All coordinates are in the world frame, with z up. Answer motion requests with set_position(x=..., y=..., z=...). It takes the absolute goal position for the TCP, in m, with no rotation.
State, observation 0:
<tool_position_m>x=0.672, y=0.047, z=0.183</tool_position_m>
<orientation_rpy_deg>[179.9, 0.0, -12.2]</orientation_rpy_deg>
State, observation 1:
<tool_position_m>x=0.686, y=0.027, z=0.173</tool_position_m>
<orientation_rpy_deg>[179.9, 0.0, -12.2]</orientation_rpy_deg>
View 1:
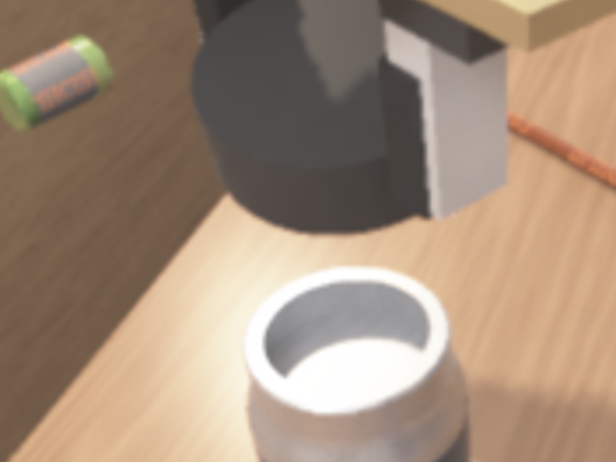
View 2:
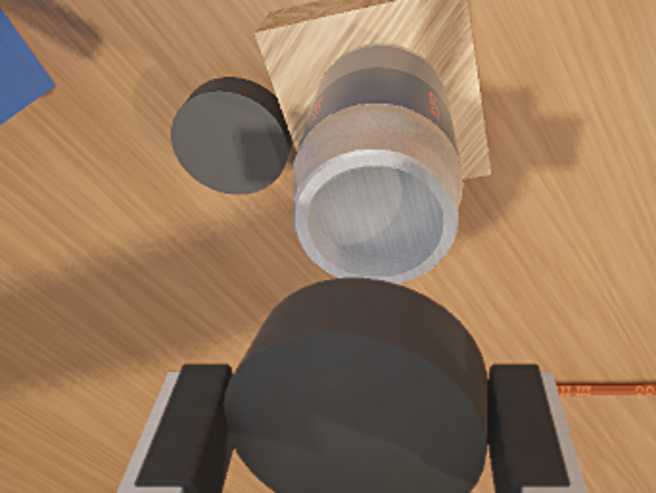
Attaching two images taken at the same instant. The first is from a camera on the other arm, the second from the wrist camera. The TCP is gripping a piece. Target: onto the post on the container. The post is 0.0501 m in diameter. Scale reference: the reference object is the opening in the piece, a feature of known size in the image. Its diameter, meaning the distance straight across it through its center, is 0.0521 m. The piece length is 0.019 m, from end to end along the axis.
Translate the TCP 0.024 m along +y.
set_position(x=0.686, y=0.051, z=0.173)
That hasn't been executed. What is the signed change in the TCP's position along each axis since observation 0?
x=0.014, y=-0.020, z=-0.010
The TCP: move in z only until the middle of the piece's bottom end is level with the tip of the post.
set_position(x=0.686, y=0.027, z=0.123)
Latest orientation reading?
[179.9, 0.0, -12.2]
